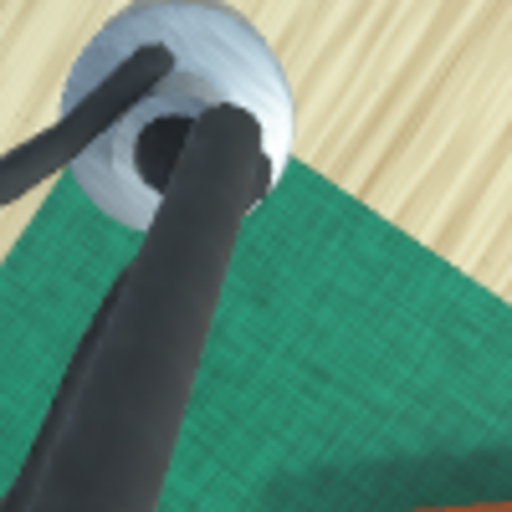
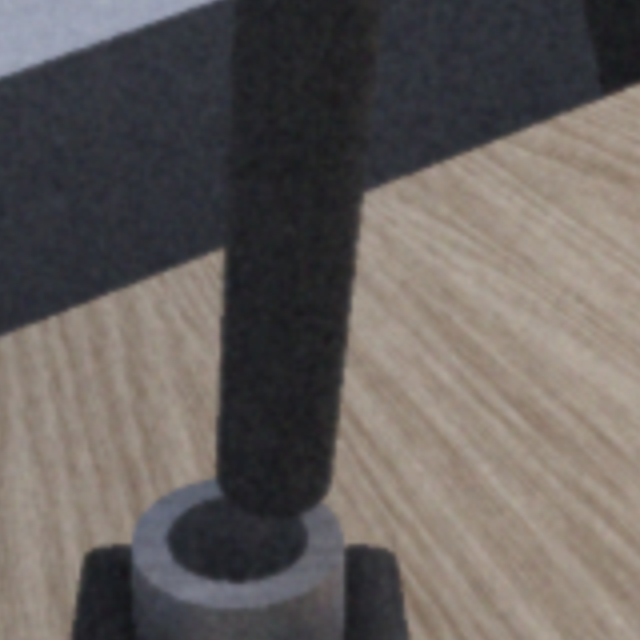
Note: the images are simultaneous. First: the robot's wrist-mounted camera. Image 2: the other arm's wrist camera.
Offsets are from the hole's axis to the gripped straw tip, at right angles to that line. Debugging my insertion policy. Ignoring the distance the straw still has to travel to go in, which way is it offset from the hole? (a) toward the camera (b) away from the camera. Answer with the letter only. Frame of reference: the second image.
b
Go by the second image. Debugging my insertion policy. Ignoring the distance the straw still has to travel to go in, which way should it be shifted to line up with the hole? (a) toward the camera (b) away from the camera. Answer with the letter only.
a
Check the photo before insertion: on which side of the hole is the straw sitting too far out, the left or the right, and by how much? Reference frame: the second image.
The right, 2.8 mm
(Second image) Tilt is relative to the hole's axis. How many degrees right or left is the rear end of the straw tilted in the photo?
3° right.
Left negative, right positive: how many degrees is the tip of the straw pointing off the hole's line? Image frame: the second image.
-3°
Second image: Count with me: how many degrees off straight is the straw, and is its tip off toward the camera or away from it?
14 degrees, away from the camera.
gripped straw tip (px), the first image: [227, 138]
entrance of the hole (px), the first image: [174, 155]
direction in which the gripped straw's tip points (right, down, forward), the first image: [0.22, -0.32, 0.92]
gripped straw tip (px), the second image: [273, 471]
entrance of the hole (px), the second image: [237, 537]
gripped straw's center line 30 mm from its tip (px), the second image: [297, 151]
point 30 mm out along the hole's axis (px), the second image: [229, 151]
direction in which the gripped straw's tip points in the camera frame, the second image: [-0.04, 0.85, 0.53]
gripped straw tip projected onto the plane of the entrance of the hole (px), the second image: [274, 485]
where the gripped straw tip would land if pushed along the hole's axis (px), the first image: [227, 136]
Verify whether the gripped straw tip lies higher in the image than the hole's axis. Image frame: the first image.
yes
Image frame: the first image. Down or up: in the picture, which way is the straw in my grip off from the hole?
up
